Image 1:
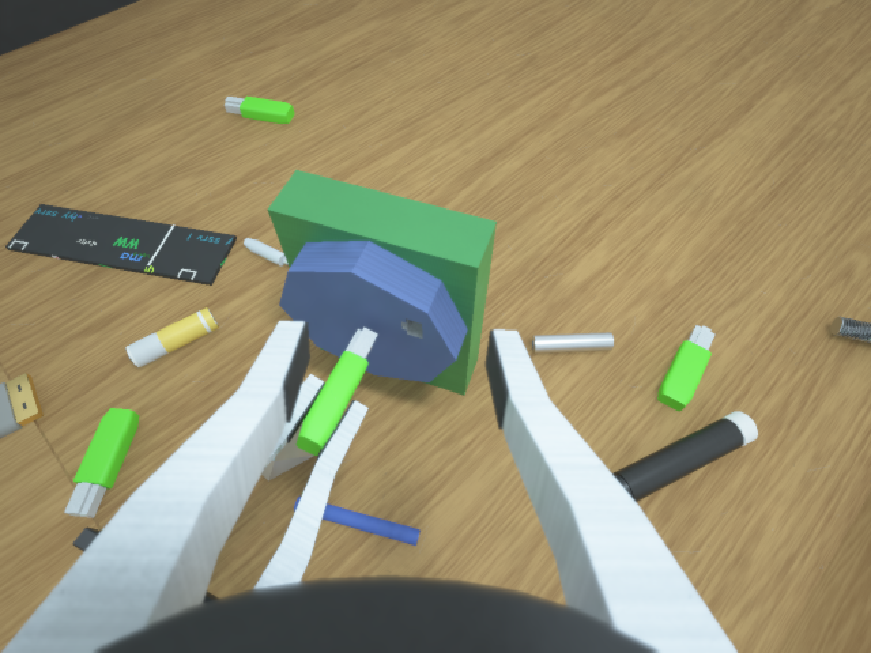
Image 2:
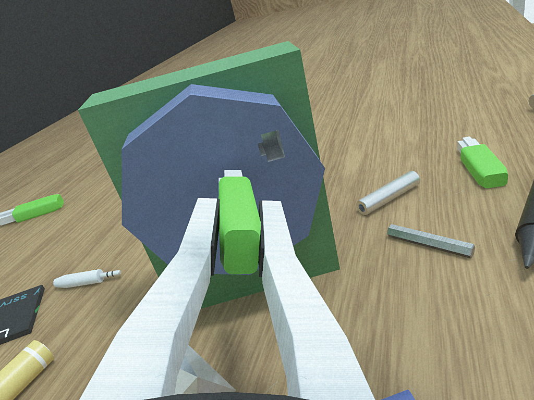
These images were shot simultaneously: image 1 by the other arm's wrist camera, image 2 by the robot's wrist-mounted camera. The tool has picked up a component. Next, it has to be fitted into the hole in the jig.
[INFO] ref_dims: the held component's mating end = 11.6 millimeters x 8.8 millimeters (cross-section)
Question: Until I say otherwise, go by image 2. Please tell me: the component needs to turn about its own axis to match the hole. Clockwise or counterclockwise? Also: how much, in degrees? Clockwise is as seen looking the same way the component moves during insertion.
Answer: Counterclockwise, 17 deg
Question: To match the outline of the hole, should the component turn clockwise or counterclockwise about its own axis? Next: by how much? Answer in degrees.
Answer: Counterclockwise, 17 deg
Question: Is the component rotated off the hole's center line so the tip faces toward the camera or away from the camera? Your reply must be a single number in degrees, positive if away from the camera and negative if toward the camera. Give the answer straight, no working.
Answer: 6
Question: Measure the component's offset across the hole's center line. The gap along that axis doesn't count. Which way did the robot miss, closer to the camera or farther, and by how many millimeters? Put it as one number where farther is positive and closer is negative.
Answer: +8.1 mm
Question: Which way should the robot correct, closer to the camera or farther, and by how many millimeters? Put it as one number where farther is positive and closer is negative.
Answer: -8.1 mm
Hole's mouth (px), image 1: x=414, y=329
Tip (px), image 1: x=368, y=336
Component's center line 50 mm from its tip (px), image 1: x=315, y=433
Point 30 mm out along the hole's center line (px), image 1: x=387, y=389
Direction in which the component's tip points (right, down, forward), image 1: [0.33, -0.73, 0.59]
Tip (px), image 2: x=232, y=183
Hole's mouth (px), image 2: x=273, y=146
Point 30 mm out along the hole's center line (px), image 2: x=287, y=178
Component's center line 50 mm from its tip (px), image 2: x=240, y=243
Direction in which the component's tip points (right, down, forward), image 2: [-0.12, -0.38, 0.92]
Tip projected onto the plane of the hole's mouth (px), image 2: x=231, y=177
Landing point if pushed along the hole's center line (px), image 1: x=373, y=326
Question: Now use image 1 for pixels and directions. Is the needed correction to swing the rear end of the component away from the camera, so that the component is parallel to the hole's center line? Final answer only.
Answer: Yes
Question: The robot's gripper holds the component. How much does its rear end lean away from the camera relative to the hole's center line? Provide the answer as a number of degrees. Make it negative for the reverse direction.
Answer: -6
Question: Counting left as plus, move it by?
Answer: -16.5 mm
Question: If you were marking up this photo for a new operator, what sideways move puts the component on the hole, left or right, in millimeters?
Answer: Right, 16.5 mm
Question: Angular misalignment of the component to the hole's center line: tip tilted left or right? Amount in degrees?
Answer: Right, 2 deg
